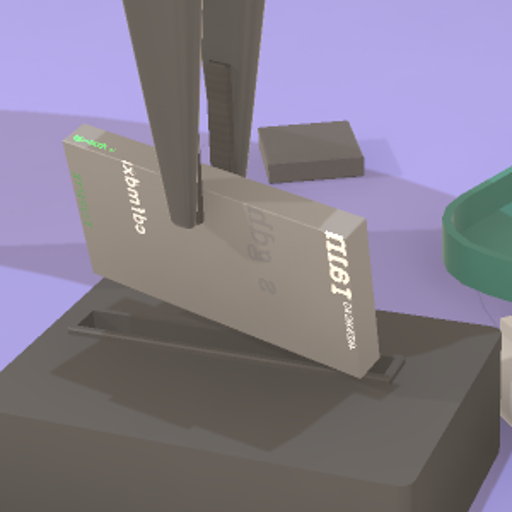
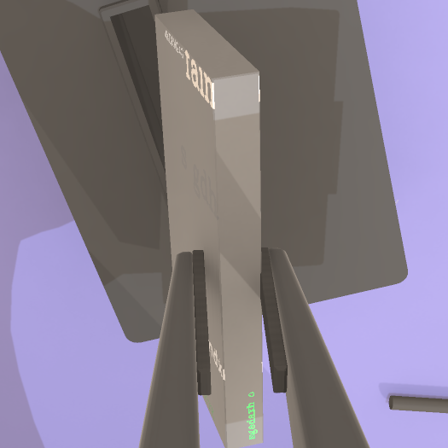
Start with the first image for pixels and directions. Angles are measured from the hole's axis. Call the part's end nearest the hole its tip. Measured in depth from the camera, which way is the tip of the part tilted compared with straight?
Away from the camera
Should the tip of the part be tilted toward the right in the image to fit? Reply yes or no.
no
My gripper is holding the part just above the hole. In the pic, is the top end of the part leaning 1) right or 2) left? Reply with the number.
2
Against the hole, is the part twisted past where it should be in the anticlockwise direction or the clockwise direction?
clockwise
